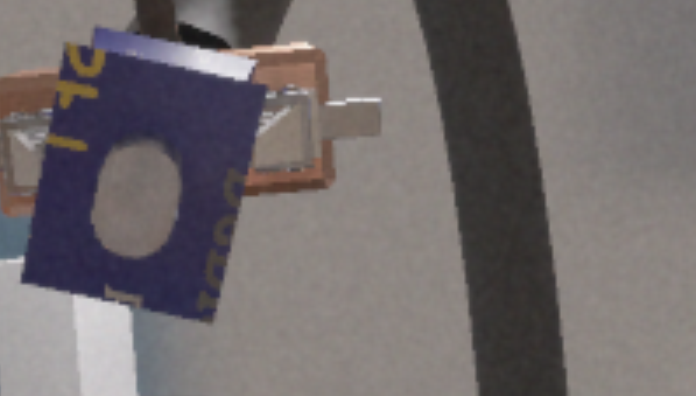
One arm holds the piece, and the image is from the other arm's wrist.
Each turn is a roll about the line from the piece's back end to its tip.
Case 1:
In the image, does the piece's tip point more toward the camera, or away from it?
toward
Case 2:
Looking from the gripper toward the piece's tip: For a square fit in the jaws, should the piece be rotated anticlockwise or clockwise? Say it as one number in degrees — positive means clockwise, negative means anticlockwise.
18
